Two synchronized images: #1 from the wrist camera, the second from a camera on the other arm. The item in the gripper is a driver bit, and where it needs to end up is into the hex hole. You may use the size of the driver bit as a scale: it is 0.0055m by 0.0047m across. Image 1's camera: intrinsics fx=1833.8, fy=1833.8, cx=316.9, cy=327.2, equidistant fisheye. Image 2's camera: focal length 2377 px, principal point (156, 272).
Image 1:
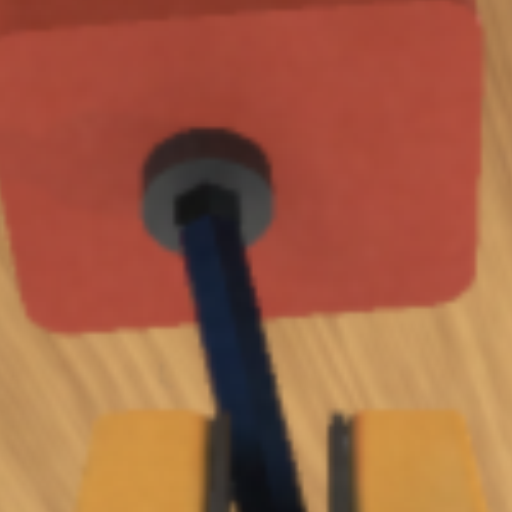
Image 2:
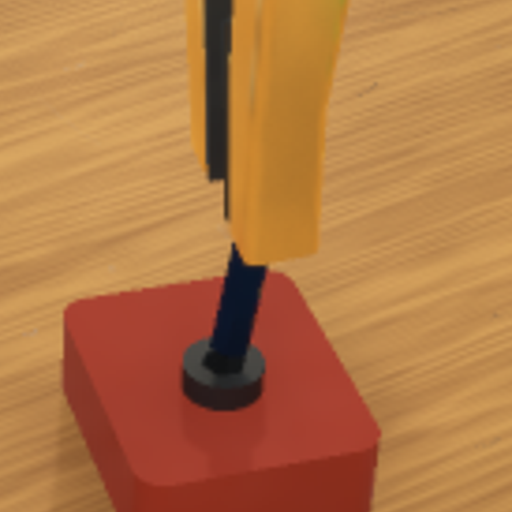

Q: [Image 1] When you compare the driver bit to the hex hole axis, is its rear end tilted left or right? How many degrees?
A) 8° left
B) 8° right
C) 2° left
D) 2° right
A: B

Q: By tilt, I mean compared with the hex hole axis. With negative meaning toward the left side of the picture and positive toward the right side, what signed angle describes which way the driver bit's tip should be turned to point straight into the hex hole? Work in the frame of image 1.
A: +8°

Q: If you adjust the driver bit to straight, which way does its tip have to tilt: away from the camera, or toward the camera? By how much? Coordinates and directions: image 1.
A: Away from the camera, 11 degrees

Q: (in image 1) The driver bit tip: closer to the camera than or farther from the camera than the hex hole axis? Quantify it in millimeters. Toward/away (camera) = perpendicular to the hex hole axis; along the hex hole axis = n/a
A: 0.6 mm farther

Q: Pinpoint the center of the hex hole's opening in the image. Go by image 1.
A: (207, 210)

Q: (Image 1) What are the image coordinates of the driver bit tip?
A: (209, 232)

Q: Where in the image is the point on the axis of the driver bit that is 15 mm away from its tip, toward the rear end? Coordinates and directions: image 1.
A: (244, 391)

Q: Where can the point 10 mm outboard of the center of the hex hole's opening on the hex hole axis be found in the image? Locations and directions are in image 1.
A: (212, 298)

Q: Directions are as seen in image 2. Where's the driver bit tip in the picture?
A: (228, 349)

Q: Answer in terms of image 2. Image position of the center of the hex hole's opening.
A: (223, 361)

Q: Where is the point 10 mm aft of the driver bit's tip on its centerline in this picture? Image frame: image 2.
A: (244, 280)

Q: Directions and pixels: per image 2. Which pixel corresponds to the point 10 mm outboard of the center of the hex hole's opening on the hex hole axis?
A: (228, 300)

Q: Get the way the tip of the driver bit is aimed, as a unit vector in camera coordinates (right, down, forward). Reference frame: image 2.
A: [-0.19, 0.88, 0.43]

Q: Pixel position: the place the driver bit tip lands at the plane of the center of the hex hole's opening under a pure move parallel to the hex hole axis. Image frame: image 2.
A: (228, 361)

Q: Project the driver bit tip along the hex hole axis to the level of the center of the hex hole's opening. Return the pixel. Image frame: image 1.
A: (208, 215)
